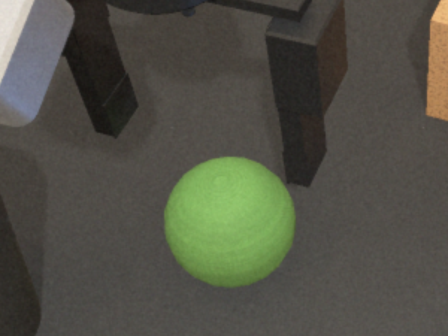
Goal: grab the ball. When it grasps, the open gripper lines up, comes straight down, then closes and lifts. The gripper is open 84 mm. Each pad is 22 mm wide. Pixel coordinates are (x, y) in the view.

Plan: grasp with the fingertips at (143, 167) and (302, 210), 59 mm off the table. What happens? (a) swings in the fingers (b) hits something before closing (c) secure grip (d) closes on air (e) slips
e
